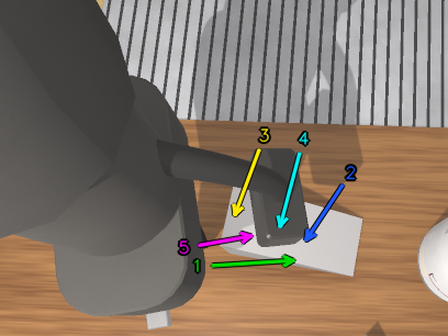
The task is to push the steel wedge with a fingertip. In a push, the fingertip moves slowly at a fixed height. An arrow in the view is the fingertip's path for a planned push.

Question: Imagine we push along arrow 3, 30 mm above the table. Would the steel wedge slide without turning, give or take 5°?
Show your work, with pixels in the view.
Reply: The push goes from (258, 150) to (234, 214).
In the view, it goes mostly down.
The center of mass is at (278, 229). Projected to the push's height, it's at (276, 225).
The push's line passes left of the center of mass.
Pushing down, left of the center of mass, turns it counterclockwise.
Answer: No.
